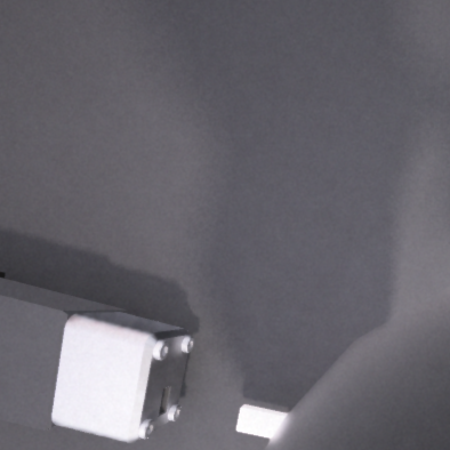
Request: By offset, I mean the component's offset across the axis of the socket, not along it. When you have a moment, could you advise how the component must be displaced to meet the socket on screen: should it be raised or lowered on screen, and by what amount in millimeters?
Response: Lowered, 0.9 mm

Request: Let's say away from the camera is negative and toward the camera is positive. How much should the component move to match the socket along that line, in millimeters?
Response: +3.3 mm
